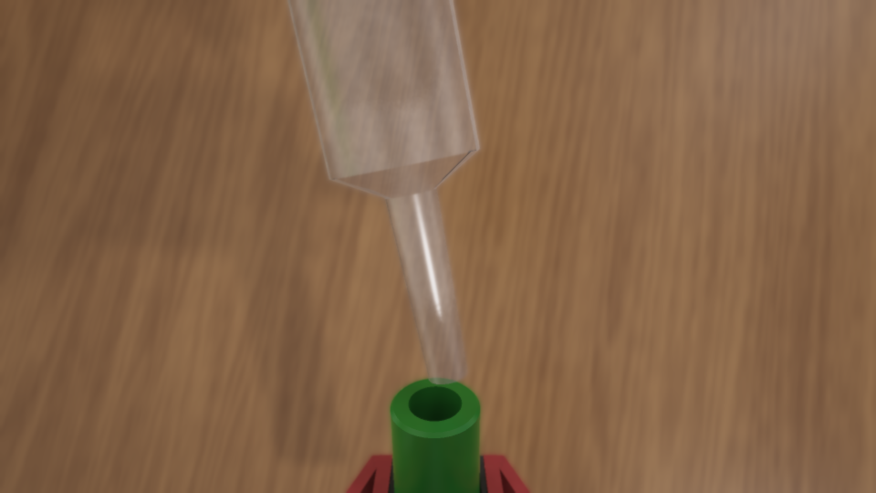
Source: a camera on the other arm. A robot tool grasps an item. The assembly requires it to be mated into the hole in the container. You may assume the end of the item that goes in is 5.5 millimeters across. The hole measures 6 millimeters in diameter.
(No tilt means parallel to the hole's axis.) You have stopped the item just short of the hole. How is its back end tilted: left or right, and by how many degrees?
Left, 10°

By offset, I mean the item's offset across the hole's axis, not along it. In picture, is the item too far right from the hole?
Yes

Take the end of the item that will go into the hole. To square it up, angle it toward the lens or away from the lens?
Away from the lens
